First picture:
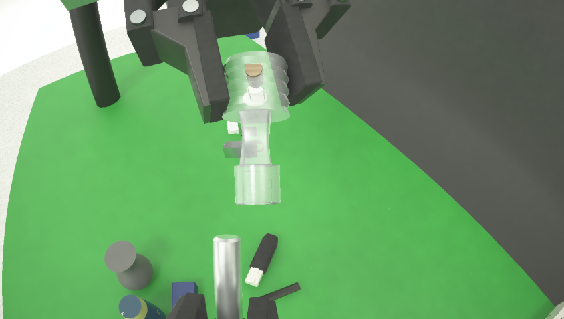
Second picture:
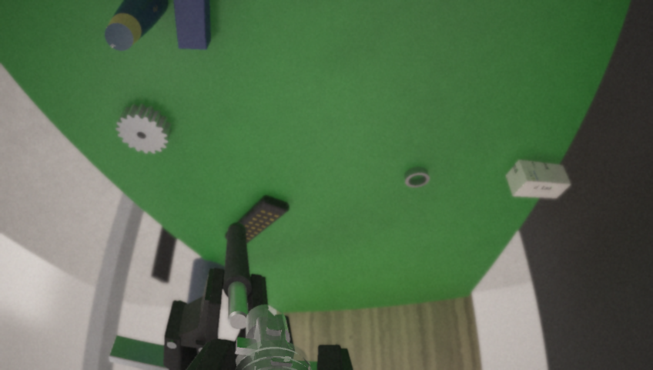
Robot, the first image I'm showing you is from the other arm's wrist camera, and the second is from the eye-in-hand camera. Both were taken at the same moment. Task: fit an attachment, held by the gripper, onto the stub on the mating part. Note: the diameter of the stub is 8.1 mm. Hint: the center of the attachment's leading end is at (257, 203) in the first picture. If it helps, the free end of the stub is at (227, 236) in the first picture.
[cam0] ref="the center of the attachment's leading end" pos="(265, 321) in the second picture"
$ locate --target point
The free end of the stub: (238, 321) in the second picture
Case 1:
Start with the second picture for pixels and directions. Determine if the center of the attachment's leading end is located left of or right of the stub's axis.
right
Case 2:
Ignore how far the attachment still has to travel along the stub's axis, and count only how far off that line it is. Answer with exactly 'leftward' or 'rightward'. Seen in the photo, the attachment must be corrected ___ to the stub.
leftward
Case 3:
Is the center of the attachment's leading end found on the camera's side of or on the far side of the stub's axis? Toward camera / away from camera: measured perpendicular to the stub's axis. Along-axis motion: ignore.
camera's side
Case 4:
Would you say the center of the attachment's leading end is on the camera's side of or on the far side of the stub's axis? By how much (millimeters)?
4.8 mm to the camera's side
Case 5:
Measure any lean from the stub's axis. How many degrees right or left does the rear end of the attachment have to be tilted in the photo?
2.1° right.
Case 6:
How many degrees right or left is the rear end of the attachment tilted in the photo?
2.1° left.
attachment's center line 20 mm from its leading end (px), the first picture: (256, 137)
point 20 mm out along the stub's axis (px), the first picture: (227, 165)
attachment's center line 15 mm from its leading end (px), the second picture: (268, 346)
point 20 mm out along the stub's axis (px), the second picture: (240, 353)
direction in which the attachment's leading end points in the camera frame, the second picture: [-0.22, -0.14, 0.96]
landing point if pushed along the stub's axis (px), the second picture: (263, 308)
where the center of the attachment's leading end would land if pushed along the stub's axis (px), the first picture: (257, 232)
